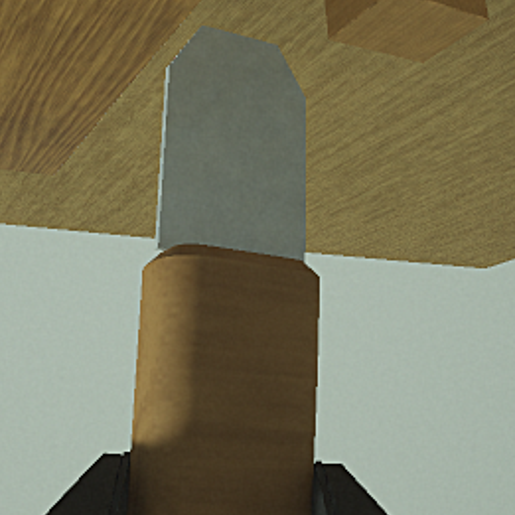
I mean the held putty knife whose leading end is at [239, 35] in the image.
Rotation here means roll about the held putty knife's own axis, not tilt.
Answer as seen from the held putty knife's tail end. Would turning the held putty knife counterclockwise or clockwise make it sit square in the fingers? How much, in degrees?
counterclockwise, 24.2°

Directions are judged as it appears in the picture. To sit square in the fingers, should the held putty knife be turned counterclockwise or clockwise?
counterclockwise

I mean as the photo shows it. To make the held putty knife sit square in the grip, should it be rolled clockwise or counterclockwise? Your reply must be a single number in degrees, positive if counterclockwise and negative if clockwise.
+24.2
